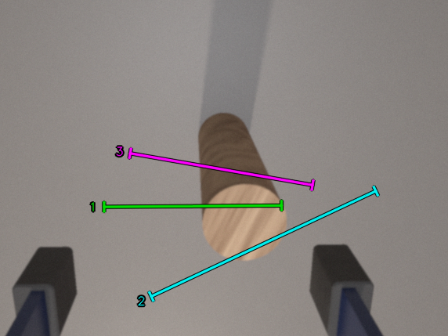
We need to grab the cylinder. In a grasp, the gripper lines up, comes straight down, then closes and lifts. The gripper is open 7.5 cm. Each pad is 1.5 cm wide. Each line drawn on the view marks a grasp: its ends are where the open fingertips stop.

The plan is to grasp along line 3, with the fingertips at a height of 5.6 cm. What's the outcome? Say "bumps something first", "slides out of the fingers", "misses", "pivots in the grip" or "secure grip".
secure grip
